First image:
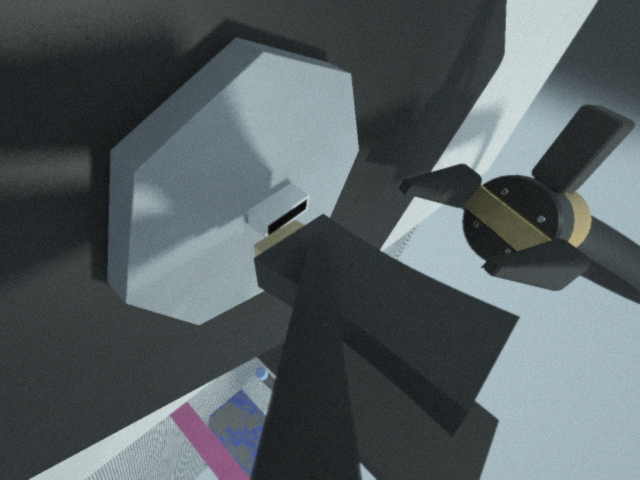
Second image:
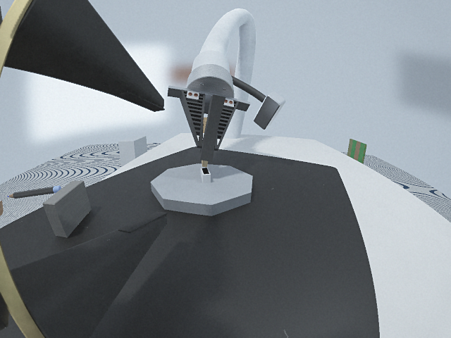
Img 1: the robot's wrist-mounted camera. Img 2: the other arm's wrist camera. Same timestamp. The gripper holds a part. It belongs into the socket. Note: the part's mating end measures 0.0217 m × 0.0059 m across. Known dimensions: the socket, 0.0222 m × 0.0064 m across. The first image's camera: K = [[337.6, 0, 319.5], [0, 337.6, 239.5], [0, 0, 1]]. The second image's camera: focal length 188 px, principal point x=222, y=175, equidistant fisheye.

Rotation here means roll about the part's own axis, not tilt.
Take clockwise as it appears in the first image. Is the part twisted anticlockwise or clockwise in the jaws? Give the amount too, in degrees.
clockwise, 5°
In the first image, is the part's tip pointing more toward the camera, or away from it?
away
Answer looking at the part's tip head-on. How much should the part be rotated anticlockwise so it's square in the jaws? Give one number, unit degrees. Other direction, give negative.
-5
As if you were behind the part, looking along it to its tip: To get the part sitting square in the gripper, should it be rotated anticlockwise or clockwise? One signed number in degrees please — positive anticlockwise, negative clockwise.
5
